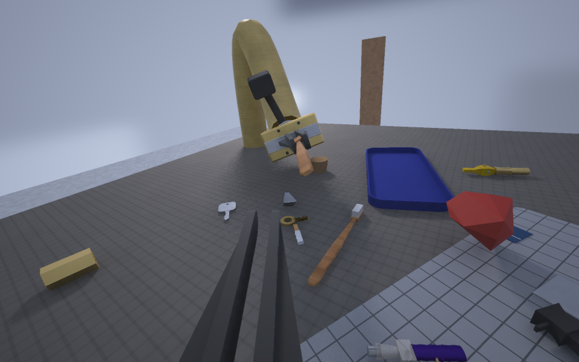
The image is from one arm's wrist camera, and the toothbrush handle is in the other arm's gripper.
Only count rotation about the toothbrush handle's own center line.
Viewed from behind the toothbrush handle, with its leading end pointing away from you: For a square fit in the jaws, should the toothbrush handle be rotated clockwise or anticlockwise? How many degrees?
anticlockwise, 12°
